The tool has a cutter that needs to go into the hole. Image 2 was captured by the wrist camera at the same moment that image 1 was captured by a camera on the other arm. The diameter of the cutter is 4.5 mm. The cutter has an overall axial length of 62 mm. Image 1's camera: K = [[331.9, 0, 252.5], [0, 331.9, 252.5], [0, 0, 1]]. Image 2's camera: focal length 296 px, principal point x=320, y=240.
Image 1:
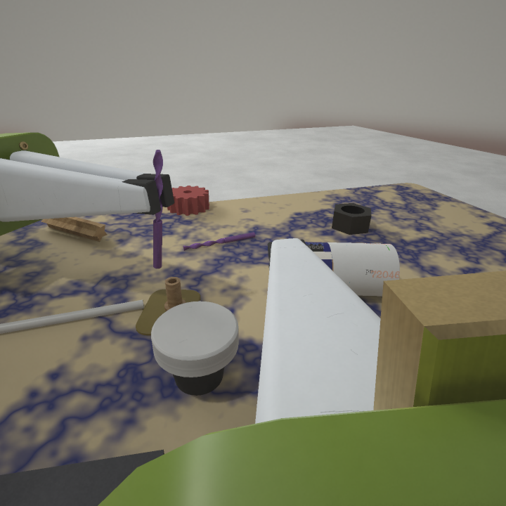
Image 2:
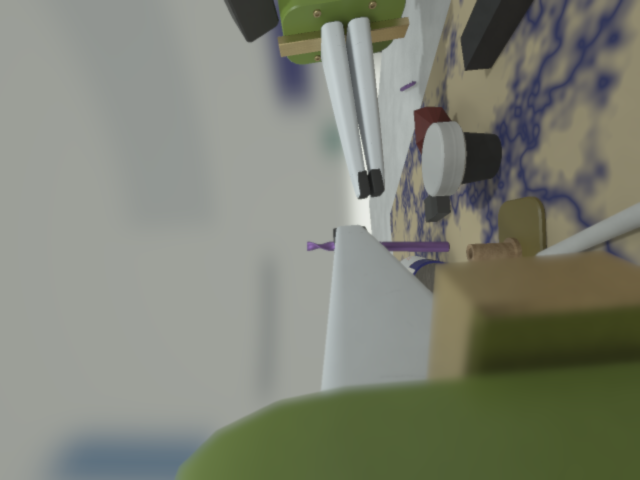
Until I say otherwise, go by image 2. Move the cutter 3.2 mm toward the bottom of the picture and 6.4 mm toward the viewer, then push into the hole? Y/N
No. That move goes the wrong way. Tilt the cutter's back end 3° toward the bottom of the picture and 7° toward the viewer, pivoting on its leading end. Move the cutter 3.2 mm toward the bottom of the picture and 6.4 mm away from the viewer. Then slide it straight in.
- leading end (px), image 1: x=157, y=267
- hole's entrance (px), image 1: x=172, y=280
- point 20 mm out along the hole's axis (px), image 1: x=168, y=249
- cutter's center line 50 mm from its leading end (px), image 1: x=157, y=177
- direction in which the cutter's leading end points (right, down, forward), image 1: [-0.15, 0.85, 0.51]
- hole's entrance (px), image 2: x=470, y=253
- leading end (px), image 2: x=448, y=246
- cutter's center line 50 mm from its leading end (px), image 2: x=332, y=246
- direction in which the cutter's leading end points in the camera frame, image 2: [0.98, 0.00, -0.22]
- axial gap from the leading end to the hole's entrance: 10.9 mm
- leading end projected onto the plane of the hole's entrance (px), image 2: x=475, y=245
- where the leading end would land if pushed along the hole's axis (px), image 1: x=159, y=284

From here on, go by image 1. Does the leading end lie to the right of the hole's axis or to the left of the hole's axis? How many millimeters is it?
left, 7.0 mm
